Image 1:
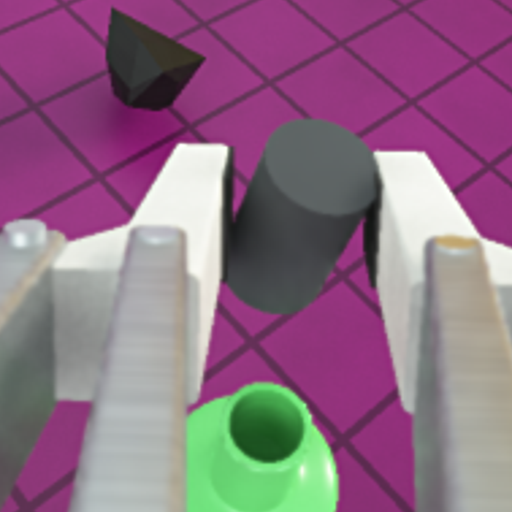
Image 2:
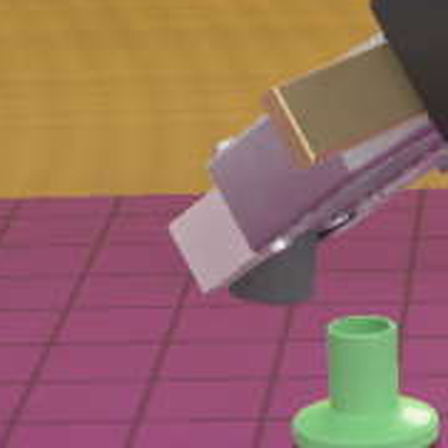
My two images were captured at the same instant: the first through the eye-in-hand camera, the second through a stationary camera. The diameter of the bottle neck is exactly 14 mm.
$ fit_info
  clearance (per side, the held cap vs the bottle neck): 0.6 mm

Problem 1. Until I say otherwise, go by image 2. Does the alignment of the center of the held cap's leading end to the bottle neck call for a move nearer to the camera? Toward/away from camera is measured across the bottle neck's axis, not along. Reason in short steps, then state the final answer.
Image 2: lower end at (271, 294), bottle neck at (361, 326)
Image 1: lower end at (271, 268), bottle neck at (266, 425)
Let g be the gap along the axis, d the offset away from image 2's camera, and s the offset to the right in image 2
s ≈ -18.0 mm
In image 2 it looks 7.3 mm out along the axis: 0.95 g + 0.31 d = 7.3
In image 1 it looks 24.0 mm out along the axis: 0.44 g + 0.81 d - 0.4 s = 24.0
Solving: g = 1.1 mm, d = 20.1 mm
Answer: Yes
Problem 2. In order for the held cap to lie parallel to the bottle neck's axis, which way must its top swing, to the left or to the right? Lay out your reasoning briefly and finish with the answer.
Lower end at (271, 294)
10 mm back along its center line: (273, 247)
If it were straight, that would be at (268, 248)
The difference has a component of 4.8 px to the right
At about 4.86 px/mm, that's 4.8 / 4.86 = 1.0 mm
Its top leans asin(1.0 / 10) = 6° that way, so its lower end points to the left
Answer: Left
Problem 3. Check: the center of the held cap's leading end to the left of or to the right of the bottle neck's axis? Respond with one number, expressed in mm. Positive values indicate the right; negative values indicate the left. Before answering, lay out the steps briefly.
Lower end at (271, 294), bottle neck at (361, 326)
Gap along the axis ≈ 1.3 mm
Pushed straight on, it lands at (271, 300)
Its miss has a component of 88.5 px to the left
Scale that way ≈ 4.91 px/mm
Offset = 88.5 / 4.91 = 18.0 mm
Answer: -18.0
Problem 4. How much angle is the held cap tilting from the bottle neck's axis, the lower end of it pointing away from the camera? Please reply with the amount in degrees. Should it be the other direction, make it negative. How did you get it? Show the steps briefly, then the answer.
If it were straight, the held cap would be seen about 73° from end-on
It's seen about 78° from end-on
Its top leans 78 - 73 = 5° further from the camera, so its lower end points nearer to the camera
Answer: -5
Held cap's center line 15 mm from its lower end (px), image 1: (297, 216)
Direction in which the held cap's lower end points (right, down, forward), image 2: [-0.05, 0.98, 0.18]
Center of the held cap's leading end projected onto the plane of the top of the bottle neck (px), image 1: (270, 272)
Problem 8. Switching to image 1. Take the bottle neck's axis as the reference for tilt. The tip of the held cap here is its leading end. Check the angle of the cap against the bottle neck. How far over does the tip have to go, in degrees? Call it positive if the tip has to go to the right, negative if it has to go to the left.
+7°
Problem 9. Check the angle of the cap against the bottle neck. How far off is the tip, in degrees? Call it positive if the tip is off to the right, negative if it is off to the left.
-7°
